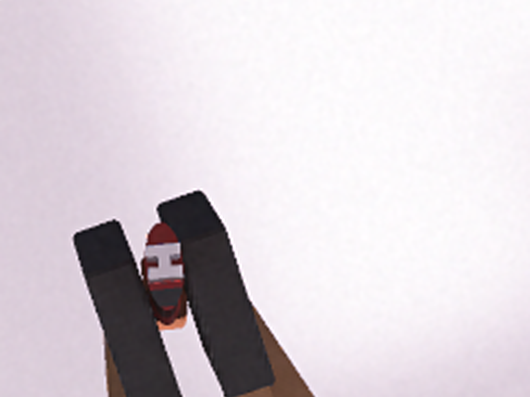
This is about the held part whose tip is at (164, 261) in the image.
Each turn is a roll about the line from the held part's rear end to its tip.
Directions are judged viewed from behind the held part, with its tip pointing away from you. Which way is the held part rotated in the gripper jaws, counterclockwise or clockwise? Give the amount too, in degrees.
13° counterclockwise
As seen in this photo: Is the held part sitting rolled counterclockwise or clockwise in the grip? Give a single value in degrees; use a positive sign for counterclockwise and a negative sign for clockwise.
-13
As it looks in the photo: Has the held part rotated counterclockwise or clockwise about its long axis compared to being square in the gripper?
Clockwise
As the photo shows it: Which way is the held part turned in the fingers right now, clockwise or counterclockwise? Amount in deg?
13° clockwise
